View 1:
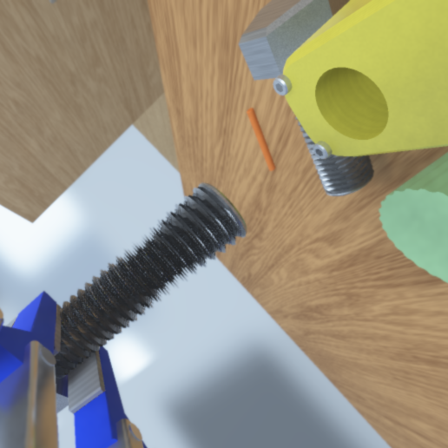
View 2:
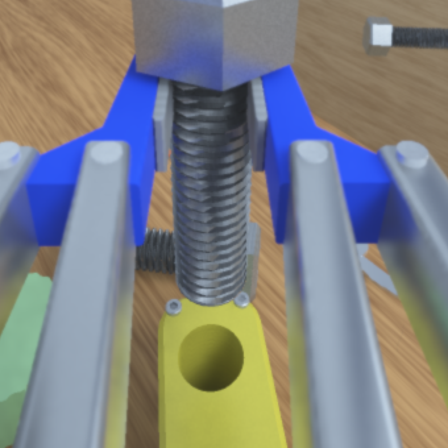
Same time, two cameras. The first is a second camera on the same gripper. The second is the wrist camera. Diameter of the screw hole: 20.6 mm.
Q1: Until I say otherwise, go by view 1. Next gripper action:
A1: It's lined up and straight, so slide it straight in.
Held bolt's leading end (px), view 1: (224, 208)
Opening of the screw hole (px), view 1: (348, 105)
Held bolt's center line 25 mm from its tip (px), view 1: (153, 266)
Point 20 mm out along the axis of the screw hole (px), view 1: (275, 165)
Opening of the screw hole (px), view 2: (210, 356)
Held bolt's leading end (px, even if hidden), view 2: (211, 276)
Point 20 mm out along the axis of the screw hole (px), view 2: (211, 313)
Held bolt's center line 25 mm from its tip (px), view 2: (211, 208)
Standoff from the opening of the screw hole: 36 mm
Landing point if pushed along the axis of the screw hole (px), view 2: (211, 356)
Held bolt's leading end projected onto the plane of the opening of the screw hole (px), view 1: (348, 105)
